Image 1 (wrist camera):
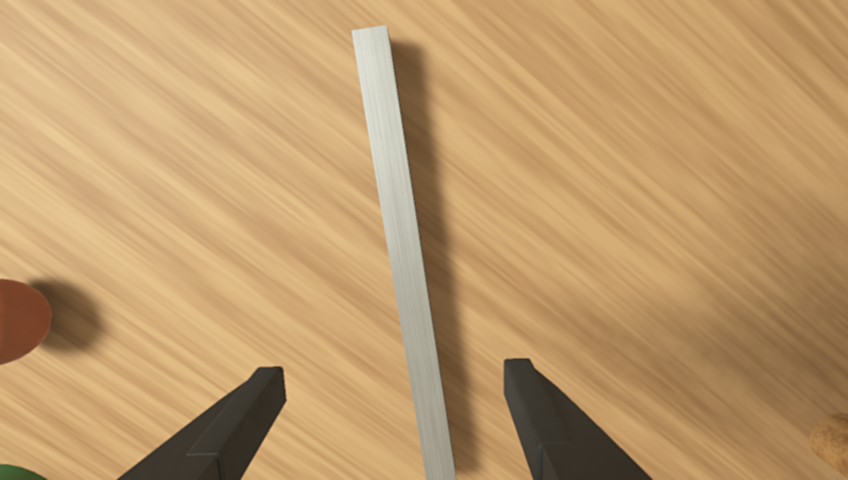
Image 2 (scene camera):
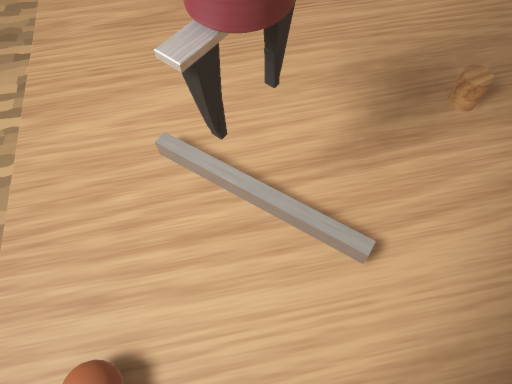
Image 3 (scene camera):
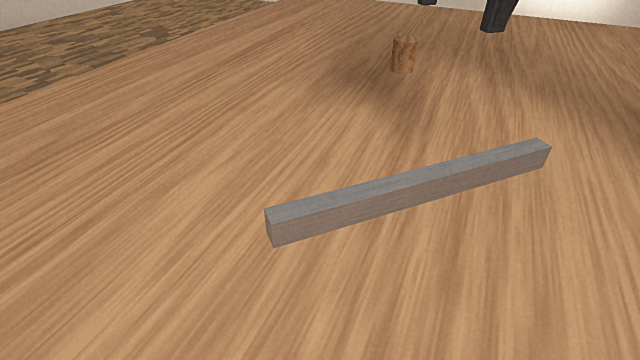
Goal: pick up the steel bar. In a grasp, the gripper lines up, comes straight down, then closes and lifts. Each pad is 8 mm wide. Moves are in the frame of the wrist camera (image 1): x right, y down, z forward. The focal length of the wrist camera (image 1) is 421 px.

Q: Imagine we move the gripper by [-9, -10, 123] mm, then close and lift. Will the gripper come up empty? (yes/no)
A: no

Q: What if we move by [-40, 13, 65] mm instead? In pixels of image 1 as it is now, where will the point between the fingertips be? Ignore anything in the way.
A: [307, 358]

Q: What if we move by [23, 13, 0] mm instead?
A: [482, 429]

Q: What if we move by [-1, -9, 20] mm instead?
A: [396, 329]

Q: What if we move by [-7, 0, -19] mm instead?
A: [353, 410]
